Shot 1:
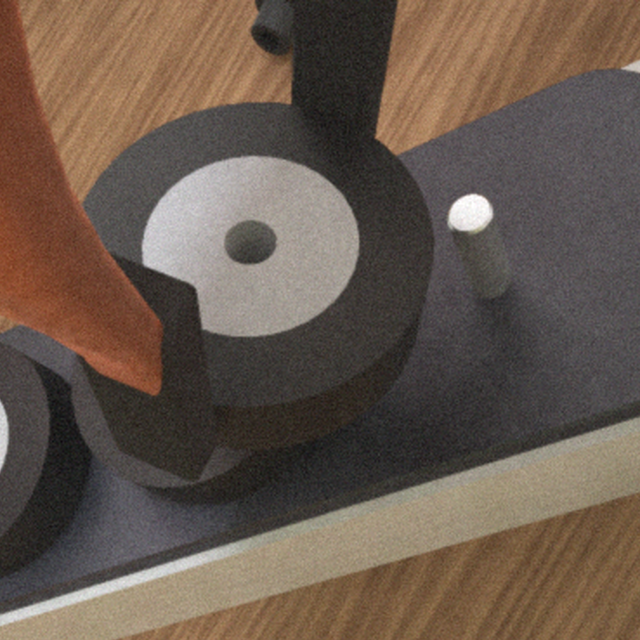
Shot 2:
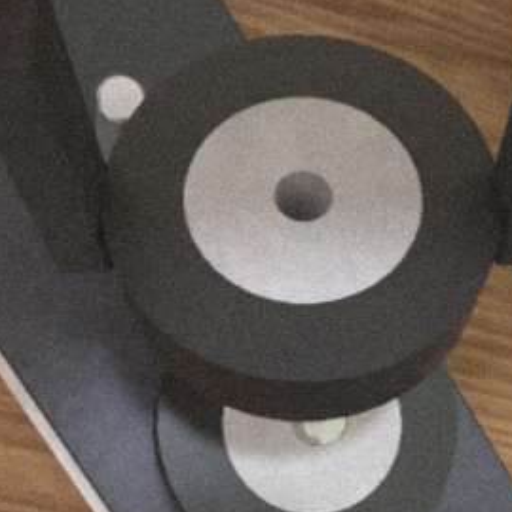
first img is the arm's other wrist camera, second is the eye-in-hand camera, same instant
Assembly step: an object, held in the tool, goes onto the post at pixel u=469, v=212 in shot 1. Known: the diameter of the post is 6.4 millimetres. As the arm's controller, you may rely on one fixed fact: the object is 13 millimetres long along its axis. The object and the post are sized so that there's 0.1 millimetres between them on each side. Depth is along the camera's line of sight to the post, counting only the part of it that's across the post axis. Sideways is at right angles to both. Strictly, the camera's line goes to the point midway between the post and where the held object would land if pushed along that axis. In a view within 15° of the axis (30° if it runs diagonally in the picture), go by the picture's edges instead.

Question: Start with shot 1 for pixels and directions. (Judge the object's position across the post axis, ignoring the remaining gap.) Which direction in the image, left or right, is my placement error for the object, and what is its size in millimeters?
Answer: Left, 31.0 mm

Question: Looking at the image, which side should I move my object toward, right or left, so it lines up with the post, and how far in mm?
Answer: Right, 31.0 mm

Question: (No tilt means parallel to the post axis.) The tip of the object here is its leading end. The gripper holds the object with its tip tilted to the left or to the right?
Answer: The tip is tilted to the left.
